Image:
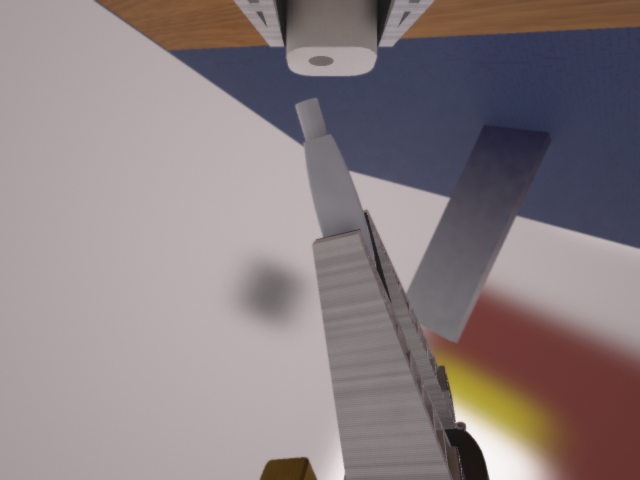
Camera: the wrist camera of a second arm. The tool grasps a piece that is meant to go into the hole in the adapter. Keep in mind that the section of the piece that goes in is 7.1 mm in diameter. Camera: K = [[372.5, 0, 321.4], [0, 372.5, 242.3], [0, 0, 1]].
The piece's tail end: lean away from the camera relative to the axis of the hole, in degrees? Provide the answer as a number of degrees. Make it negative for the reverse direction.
11
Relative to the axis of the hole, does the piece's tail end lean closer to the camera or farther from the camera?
farther
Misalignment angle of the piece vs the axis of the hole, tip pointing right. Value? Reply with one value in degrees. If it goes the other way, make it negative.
-17
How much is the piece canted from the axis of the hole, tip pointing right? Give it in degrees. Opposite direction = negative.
-17
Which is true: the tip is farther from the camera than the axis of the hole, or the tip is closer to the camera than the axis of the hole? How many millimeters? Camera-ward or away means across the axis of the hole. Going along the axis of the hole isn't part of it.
3.0 mm farther
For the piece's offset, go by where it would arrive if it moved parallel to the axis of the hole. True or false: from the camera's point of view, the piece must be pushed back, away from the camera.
False
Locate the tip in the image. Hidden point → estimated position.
[306, 101]
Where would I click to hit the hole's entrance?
[321, 61]
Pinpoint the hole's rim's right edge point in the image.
[333, 61]
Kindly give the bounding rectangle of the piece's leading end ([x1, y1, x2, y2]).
[295, 97, 317, 105]
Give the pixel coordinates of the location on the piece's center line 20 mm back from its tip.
[324, 164]
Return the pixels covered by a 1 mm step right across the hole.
3.4
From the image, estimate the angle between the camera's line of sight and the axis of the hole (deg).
69
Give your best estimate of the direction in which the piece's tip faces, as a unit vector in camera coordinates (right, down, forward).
[-0.29, -0.92, -0.26]
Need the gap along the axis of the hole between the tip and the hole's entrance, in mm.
10.8
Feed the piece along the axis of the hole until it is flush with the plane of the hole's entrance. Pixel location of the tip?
[305, 64]
